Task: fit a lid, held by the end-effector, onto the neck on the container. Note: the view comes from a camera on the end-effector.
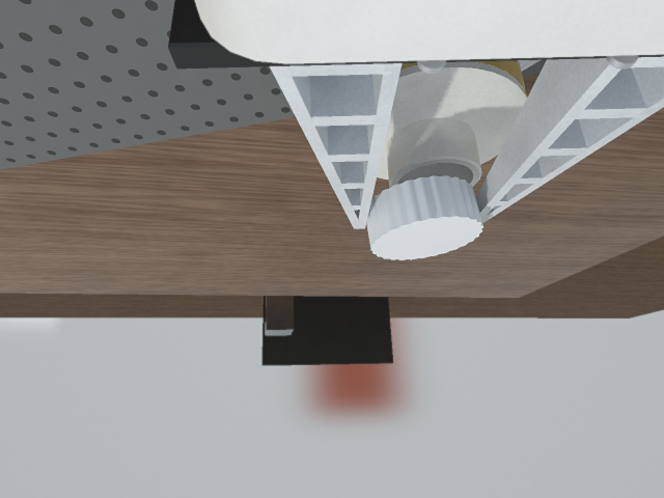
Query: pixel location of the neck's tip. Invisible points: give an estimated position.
(434, 182)
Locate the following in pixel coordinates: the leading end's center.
(418, 203)
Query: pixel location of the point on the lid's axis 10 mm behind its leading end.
(423, 227)
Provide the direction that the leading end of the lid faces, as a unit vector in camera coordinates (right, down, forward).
[-0.12, -0.93, 0.35]
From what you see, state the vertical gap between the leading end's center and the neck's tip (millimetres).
11.5
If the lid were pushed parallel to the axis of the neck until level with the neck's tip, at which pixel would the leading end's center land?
(415, 177)
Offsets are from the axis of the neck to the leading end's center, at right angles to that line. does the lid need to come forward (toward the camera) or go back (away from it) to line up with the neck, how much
back, 6.4 mm
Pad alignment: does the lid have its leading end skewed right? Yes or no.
No
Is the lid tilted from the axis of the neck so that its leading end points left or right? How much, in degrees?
5° left
